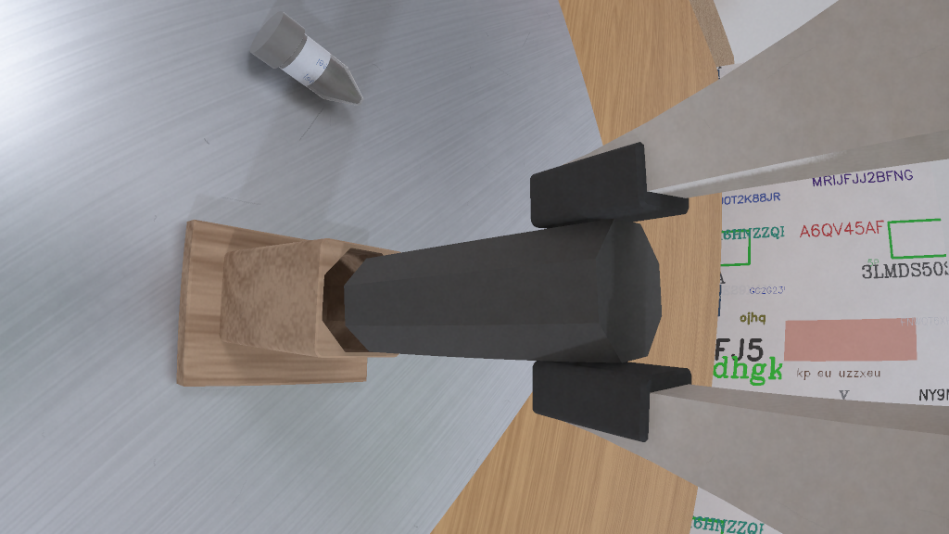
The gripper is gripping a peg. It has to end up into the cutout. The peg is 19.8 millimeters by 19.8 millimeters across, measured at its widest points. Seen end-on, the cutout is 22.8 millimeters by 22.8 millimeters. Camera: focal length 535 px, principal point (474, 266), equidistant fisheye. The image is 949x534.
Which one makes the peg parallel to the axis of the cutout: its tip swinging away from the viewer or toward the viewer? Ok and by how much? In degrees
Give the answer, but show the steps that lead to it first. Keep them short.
Tip at (383, 304)
50 mm back along its center line: (581, 293)
If it were straight, that would be at (599, 306)
The difference has a component of 15.6 px toward the viewer
At about 2.7 px/mm, that's 15.6 / 2.7 = 5.8 mm
Its rear end leans asin(5.8 / 50) = 7° that way, so its tip points away from the viewer
Answer: 7 deg toward
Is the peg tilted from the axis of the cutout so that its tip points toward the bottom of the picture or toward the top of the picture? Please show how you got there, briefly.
Tip at (383, 304)
50 mm back along its center line: (581, 293)
If it were straight, that would be at (599, 306)
The difference has a component of 12.5 px toward the top of the picture
At about 6.44 px/mm, that's 12.5 / 6.44 = 1.9 mm
Its rear end leans asin(1.9 / 50) = 2° that way, so its tip points toward the bottom of the picture
Answer: down
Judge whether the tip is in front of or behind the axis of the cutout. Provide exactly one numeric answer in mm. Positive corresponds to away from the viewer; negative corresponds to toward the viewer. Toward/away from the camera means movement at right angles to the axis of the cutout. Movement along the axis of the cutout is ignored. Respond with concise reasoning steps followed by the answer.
Tip at (383, 304), cutout at (363, 301)
Gap along the axis ≈ 5.9 mm
Pushed straight in, it lands at (365, 304)
Its miss has a component of 1.7 px away from the viewer
Scale that way ≈ 3.37 px/mm
Offset = 1.7 / 3.37 = 0.5 mm
Answer: 0.5
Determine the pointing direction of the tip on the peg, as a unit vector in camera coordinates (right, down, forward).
[-0.72, 0.08, 0.69]
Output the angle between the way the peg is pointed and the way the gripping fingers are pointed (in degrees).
15
